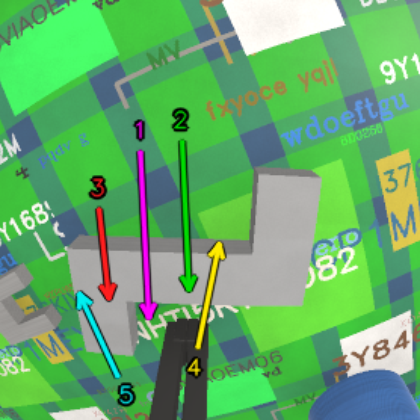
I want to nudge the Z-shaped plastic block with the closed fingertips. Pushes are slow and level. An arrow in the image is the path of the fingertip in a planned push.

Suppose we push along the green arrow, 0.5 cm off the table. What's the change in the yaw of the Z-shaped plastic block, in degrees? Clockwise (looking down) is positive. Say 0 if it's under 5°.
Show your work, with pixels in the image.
The push goes from (182, 141) to (189, 289).
In the image, it goes mostly down.
The center of mass is at (187, 271).
The push's line passes through the center of mass.
Pushing down, through the center of mass, slides it with almost no turn.
Answer: 0
